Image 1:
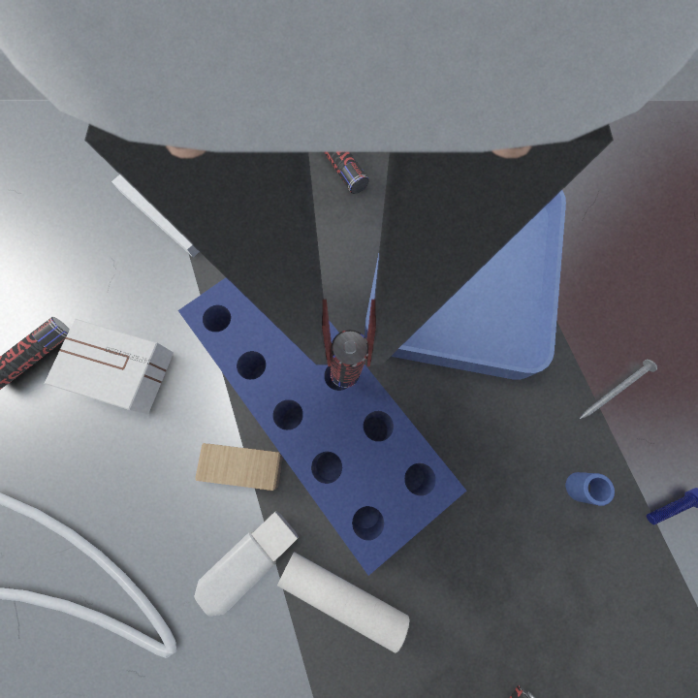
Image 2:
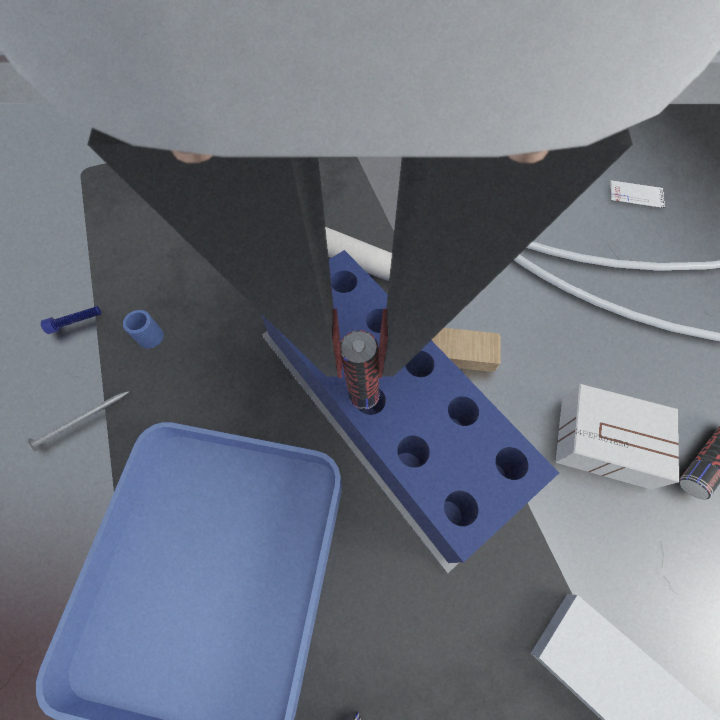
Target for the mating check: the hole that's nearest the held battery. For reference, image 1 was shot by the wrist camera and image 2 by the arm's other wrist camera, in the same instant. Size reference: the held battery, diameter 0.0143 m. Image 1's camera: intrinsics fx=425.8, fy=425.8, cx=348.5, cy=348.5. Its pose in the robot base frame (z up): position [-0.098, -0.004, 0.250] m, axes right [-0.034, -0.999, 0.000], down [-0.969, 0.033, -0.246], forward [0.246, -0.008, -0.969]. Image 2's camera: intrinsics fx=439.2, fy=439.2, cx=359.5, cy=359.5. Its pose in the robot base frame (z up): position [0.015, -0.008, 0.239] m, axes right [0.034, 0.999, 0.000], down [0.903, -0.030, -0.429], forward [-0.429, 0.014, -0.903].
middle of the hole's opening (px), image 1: [338, 375]
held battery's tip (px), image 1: [345, 373]
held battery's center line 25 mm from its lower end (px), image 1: [347, 362]
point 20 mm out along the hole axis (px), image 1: [337, 367]
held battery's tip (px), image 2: [364, 395]
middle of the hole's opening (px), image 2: [370, 400]
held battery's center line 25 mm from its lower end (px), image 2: [361, 374]
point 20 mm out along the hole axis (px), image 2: [371, 384]
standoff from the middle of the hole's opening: 6.6 mm
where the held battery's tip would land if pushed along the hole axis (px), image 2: [363, 400]
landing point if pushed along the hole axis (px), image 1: [345, 375]
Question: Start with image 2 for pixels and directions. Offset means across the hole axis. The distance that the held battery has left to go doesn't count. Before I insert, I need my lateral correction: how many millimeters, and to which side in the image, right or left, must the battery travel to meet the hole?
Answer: 3.2 mm, right
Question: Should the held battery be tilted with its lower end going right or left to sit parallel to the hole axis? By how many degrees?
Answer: 3° left
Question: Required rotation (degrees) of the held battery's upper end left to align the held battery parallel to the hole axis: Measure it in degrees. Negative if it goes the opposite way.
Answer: -3
